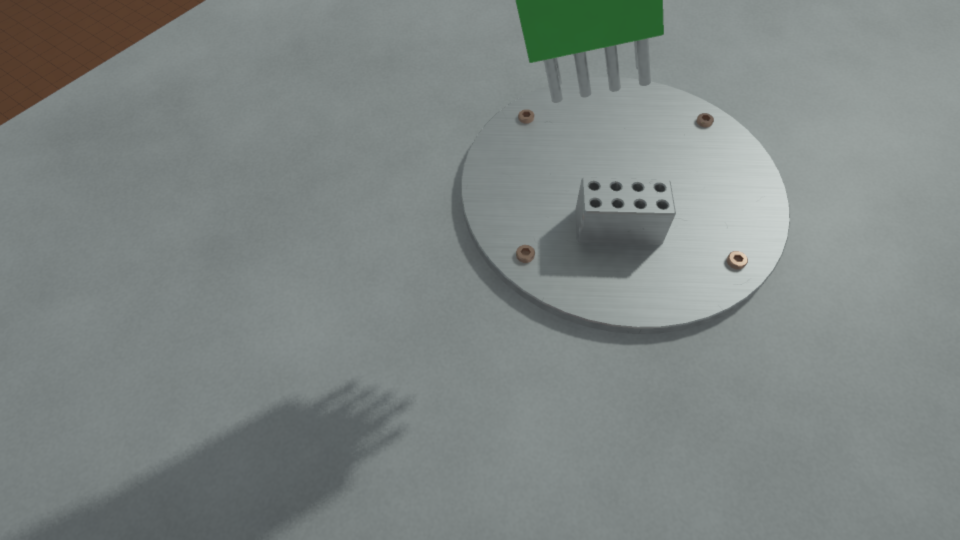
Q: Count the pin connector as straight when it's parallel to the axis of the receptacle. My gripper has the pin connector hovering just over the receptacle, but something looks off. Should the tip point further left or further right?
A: Further left.
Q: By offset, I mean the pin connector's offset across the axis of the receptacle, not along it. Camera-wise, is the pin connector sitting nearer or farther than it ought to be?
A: nearer
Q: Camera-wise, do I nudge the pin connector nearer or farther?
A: farther
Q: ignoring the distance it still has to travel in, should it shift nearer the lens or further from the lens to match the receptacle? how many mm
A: further from the lens, 6.1 mm
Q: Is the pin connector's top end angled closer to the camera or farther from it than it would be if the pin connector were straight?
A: It's angled farther from the camera.
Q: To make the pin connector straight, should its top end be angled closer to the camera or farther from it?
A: It should be angled closer to the camera.
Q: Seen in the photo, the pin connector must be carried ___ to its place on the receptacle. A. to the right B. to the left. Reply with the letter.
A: A
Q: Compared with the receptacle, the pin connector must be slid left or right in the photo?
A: Right
